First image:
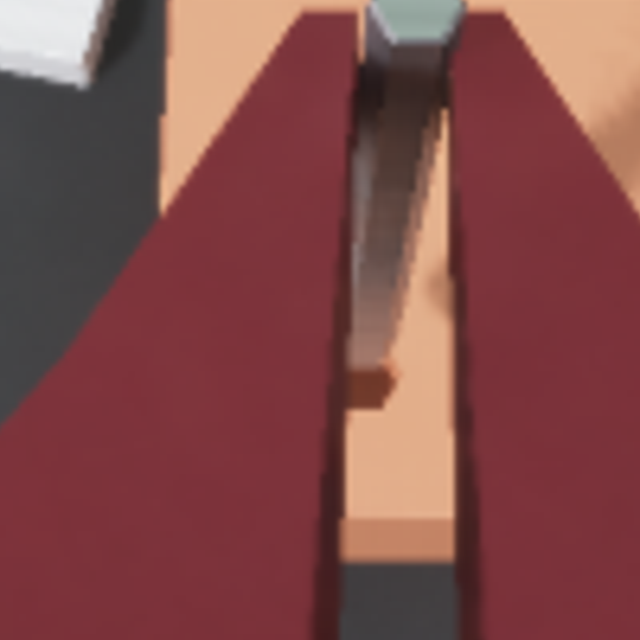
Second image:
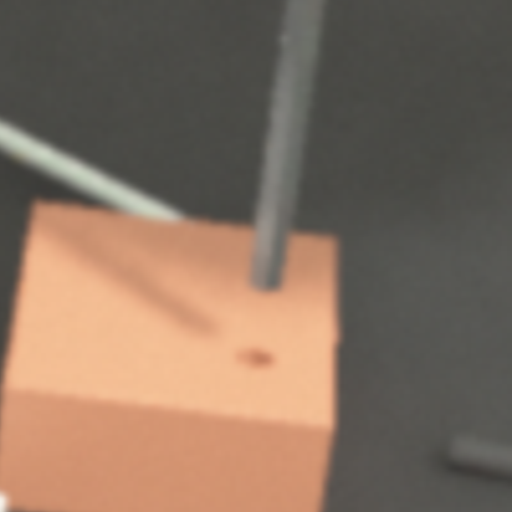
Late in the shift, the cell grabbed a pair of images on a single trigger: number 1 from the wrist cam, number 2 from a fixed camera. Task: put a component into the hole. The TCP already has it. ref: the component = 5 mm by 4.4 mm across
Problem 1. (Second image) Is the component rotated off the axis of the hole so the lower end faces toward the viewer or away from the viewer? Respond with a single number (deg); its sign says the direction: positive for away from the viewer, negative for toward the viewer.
-3

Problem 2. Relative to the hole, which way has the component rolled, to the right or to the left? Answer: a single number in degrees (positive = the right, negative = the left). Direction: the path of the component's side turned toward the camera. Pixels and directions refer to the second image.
0
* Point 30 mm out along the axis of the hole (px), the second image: [286, 143]
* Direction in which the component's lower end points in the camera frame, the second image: [-0.09, 0.86, 0.50]
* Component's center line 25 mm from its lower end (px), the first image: [379, 234]
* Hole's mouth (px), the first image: [363, 374]
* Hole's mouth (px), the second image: [254, 358]
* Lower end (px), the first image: [362, 339]
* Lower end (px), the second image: [264, 287]
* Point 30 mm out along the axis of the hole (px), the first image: [358, 258]
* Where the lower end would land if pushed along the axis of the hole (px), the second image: [254, 357]
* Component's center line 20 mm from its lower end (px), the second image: [285, 139]
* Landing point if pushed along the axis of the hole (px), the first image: [364, 374]
